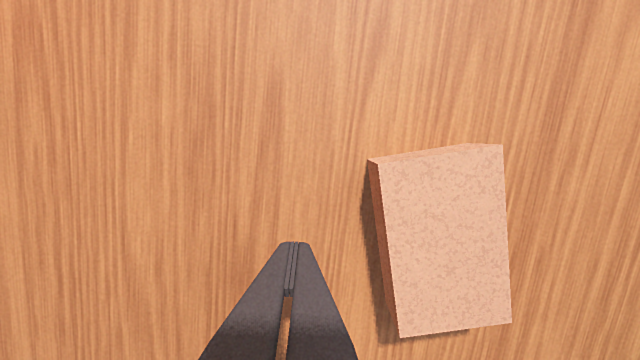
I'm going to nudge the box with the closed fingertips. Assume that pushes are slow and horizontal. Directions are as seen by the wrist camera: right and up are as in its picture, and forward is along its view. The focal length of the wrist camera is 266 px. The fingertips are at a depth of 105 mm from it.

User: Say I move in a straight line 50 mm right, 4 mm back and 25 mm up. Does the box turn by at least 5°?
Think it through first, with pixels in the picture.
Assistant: The push goes from (294, 245) to (425, 182).
In the picture, it goes mostly right.
The center of mass is at (435, 235).
The push's line passes above the center of mass.
Pushing right, above the center of mass, turns it clockwise.
Answer: Yes
